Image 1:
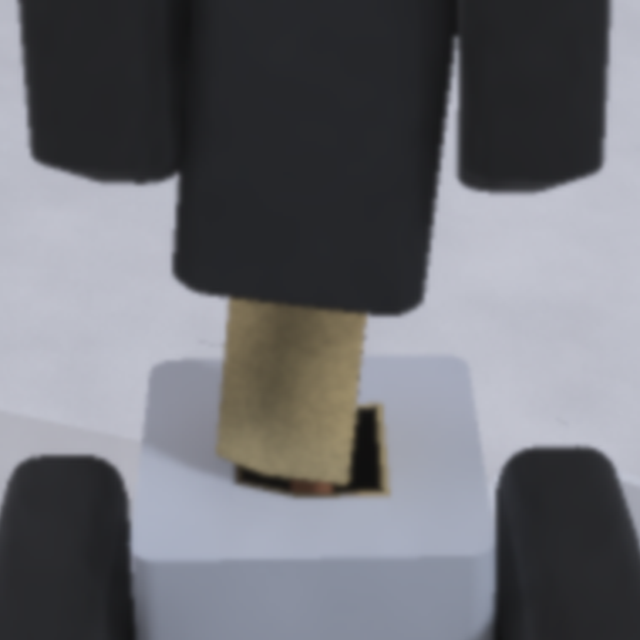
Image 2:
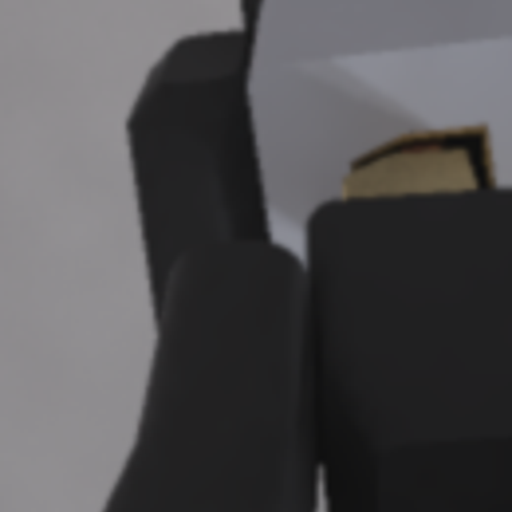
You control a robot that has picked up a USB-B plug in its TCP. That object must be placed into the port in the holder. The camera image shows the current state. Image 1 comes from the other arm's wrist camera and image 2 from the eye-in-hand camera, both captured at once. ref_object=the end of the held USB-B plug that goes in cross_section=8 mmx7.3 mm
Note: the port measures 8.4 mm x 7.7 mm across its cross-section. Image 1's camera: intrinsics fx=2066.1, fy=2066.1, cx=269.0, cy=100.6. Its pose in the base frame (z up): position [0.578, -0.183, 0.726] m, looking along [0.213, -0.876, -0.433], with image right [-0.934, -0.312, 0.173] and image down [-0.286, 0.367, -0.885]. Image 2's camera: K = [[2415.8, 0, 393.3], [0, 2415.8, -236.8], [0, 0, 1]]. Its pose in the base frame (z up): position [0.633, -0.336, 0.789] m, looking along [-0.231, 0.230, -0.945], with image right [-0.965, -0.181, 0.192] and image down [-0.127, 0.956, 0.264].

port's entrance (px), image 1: (310, 449)
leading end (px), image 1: (286, 439)
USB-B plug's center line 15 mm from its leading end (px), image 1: (310, 197)
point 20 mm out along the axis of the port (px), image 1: (304, 125)
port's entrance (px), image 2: (426, 202)
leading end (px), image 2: (404, 215)
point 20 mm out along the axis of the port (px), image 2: (428, 373)
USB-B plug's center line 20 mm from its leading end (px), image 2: (443, 377)
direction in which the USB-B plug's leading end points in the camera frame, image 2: [-0.09, -0.24, 0.97]
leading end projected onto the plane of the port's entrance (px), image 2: (405, 208)
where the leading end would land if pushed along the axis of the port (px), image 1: (286, 452)

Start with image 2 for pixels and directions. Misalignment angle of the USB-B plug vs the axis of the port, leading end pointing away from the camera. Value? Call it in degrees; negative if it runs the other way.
2

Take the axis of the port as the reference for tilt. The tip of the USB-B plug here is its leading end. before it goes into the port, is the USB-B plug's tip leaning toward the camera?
no

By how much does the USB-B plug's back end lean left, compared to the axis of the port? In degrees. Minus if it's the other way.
-6

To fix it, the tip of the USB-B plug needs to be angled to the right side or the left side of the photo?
It needs to be angled to the right side.

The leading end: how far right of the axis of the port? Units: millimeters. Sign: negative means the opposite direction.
-1.3

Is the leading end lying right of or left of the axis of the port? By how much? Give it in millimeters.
left, 1.3 mm

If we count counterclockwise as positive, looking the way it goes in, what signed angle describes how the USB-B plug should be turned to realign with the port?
6°

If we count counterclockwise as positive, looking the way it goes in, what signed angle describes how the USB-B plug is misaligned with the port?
-6°

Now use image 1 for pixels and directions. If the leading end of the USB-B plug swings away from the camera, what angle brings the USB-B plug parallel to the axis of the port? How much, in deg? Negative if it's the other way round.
1

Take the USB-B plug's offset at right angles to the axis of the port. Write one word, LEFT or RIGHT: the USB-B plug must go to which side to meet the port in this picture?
RIGHT

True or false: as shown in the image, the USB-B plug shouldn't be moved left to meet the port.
True
